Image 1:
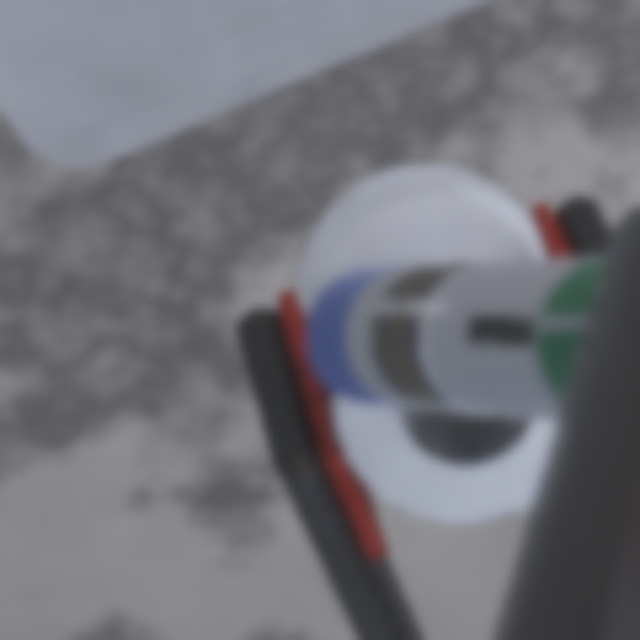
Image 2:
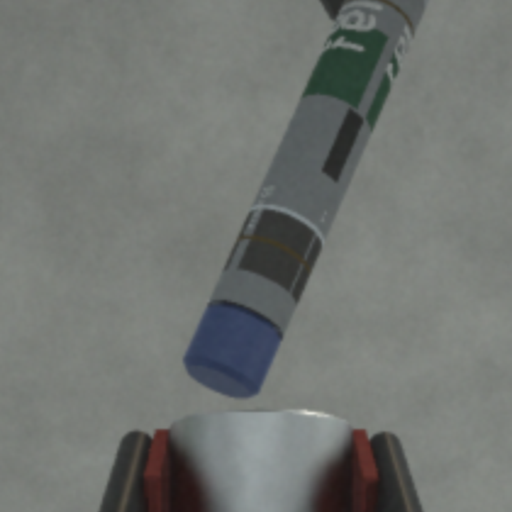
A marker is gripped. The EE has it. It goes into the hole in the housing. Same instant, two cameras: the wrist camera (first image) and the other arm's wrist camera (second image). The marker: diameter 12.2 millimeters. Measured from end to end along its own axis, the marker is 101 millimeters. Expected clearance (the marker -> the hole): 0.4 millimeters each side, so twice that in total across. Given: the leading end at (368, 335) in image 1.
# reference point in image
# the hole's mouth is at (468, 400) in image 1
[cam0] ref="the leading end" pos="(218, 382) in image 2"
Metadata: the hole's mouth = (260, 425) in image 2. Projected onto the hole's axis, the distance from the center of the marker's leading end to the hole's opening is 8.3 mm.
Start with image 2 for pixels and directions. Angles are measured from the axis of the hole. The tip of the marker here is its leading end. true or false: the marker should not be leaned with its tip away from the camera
false
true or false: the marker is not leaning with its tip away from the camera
true
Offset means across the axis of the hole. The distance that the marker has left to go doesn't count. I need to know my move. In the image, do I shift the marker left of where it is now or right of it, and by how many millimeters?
Right of it, 6.0 mm
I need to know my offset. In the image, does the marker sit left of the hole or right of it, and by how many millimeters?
Left of it, 6.0 mm
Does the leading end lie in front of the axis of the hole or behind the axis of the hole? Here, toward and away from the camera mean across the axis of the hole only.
behind
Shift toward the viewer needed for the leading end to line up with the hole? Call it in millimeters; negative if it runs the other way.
11.3
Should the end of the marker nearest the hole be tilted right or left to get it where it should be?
right
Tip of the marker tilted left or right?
Left
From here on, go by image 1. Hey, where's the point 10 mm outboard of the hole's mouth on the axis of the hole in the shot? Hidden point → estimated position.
(479, 430)
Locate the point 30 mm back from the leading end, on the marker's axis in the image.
(517, 338)
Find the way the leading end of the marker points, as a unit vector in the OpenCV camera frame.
[-0.58, 0.01, 0.82]
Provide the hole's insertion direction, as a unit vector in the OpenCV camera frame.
[-0.27, -0.22, 0.93]
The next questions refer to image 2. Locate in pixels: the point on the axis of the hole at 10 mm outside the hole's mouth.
(261, 352)
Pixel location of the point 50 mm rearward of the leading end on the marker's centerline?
(344, 97)
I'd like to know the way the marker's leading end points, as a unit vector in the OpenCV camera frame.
[-0.38, 0.90, -0.21]
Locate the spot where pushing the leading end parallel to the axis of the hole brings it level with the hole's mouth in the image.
(217, 439)
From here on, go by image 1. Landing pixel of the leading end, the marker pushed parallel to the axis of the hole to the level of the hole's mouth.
(363, 312)
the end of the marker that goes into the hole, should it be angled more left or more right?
right
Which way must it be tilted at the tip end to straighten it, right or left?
right
